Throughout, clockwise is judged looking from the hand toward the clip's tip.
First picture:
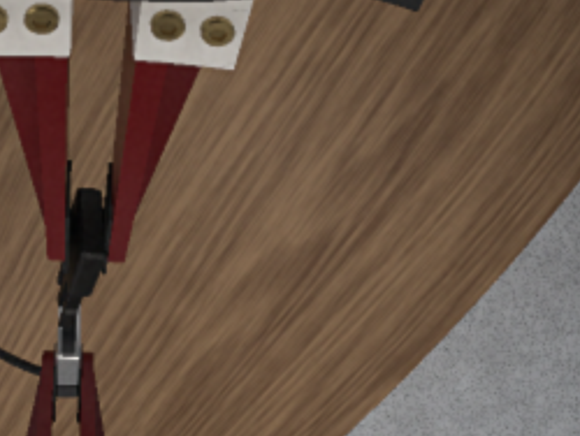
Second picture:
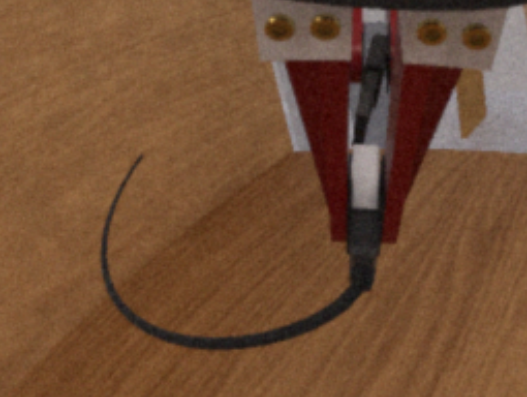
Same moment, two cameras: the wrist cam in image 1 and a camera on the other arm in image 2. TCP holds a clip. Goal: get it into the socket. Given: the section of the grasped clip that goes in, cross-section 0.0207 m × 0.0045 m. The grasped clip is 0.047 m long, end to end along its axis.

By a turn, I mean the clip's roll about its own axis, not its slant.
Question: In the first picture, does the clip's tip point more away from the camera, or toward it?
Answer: away
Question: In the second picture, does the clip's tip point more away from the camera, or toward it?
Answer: toward
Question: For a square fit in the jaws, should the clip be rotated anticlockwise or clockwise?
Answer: clockwise
